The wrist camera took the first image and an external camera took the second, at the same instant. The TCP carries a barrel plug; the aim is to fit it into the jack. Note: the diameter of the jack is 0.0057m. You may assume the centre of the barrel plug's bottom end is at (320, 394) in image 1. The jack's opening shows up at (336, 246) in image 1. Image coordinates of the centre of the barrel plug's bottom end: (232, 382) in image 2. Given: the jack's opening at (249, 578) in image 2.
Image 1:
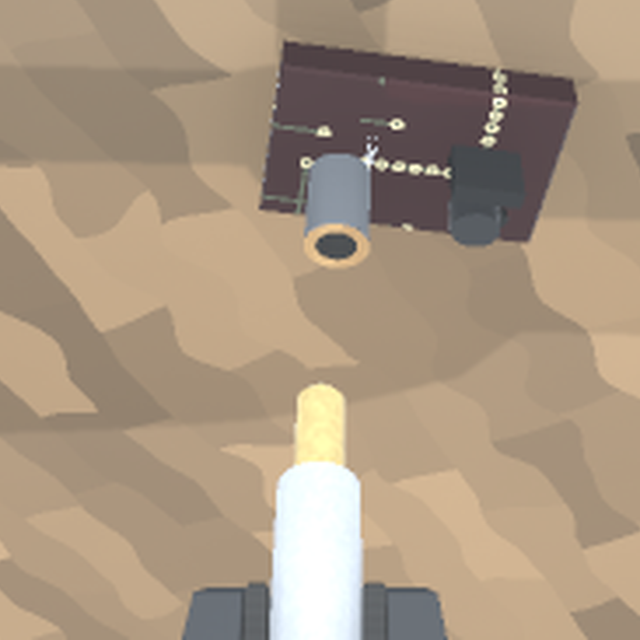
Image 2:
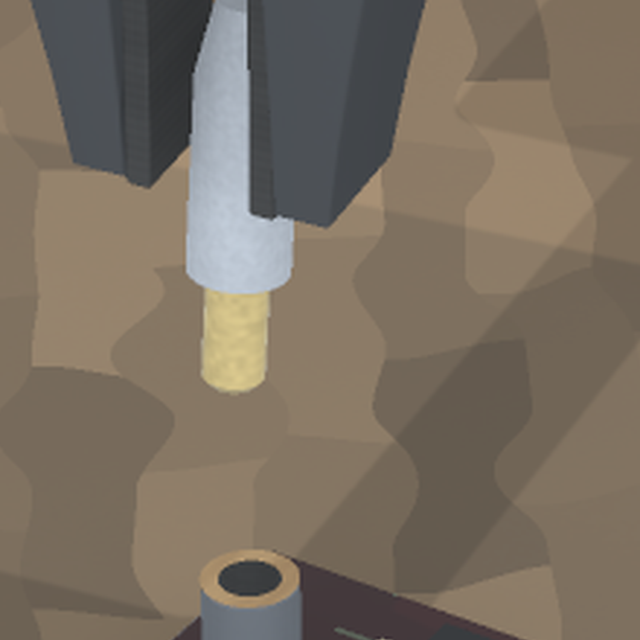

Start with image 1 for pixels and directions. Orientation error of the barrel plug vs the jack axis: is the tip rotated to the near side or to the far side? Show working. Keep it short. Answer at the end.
Tip at (320, 394)
20 mm back along its center line: (316, 579)
If it were straight, that would be at (310, 590)
The difference has a component of 10.0 px to the near side
At about 4.96 px/mm, that's 10.0 / 4.96 = 2.0 mm
Its back end leans asin(2.0 / 20) = 6° that way, so its tip points to the far side
Answer: Far side
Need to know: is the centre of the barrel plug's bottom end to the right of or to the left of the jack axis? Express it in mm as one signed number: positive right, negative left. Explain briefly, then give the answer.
Tip at (320, 394), jack at (336, 246)
Gap along the axis ≈ 20.4 mm
Pushed straight in, it lands at (329, 245)
Its miss has a component of 7.3 px left
Scale that way ≈ 7.39 px/mm
Offset = 7.3 / 7.39 = 1.0 mm
Answer: -1.0
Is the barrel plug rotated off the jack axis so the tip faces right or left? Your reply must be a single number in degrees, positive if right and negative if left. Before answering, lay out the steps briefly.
Tip at (320, 394)
20 mm back along its center line: (316, 579)
If it were straight, that would be at (310, 590)
The difference has a component of 6.0 px right
At about 9.93 px/mm, that's 6.0 / 9.93 = 0.6 mm
Its back end leans asin(0.6 / 20) = 2° that way, so its tip points left
Answer: -2
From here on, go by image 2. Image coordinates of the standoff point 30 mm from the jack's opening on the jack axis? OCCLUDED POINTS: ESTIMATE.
(239, 290)
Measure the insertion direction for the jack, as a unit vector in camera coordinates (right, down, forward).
[0.00, 0.83, 0.56]
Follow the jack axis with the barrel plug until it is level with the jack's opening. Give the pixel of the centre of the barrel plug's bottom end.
(239, 576)
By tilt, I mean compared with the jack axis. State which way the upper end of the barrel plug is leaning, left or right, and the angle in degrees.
Right, 4 degrees
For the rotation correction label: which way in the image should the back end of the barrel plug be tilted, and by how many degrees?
Left, 4°
